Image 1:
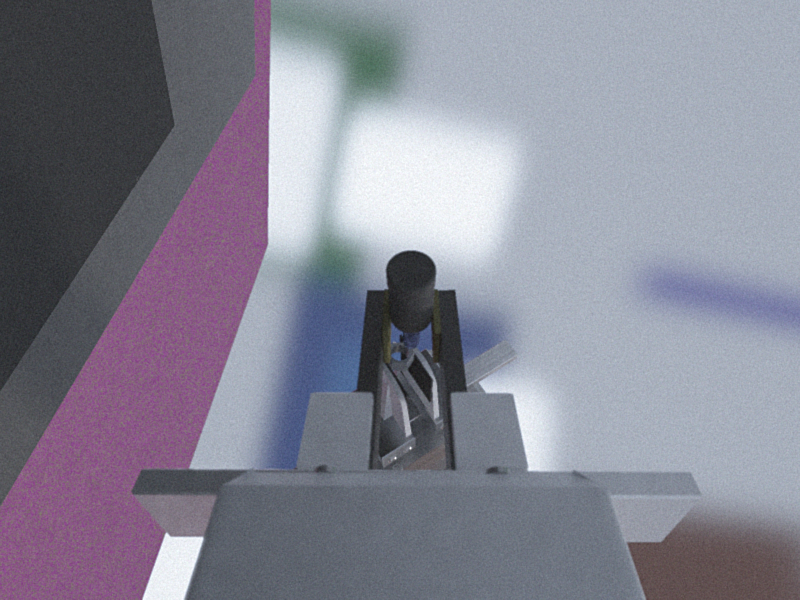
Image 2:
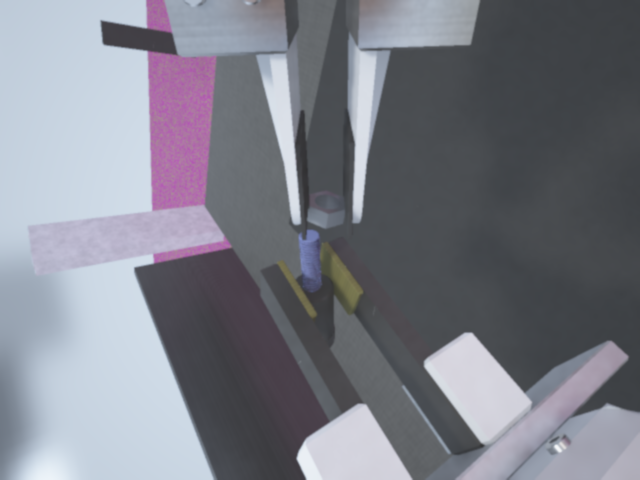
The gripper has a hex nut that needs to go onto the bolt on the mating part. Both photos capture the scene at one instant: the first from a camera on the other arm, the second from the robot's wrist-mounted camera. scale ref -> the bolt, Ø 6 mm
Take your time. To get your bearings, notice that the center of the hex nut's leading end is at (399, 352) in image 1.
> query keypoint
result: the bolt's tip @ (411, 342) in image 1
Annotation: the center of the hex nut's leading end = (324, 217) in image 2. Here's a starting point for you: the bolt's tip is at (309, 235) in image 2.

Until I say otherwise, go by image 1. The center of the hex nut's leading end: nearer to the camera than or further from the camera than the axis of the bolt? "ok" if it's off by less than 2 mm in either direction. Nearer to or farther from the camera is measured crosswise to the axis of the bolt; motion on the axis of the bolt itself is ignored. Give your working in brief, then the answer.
Image 1: leading end at (399, 352), bolt at (411, 342)
Image 2: leading end at (324, 217), bolt at (309, 235)
Let g be the gap along the axis, d the offset away from image 1's camera, and s the offset to the right in image 1
s ≈ -4.4 mm
In image 1 it looks 3.9 mm out along the axis: 0.44 g - 0.9 d - 0.03 s = 3.9
In image 2 it looks 4.8 mm out along the axis: 0.81 g + 0.52 d - 0.27 s = 4.8
Solving: g = 5.4 mm, d = -1.5 mm
=> ok
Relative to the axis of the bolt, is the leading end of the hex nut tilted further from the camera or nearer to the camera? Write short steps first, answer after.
Leading end at (399, 352)
10 mm back along its center line: (397, 366)
If it were straight, that would be at (400, 363)
The difference has a component of 3.1 px nearer to the camera
At about 2.36 px/mm, that's 3.1 / 2.36 = 1.3 mm
Its rear end leans asin(1.3 / 10) = 7° that way, so its leading end points further from the camera
=> further
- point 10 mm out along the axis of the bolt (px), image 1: (411, 353)
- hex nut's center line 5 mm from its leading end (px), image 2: (327, 202)
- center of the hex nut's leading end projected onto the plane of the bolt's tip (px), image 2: (325, 233)
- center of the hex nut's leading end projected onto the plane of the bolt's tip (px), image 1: (399, 346)
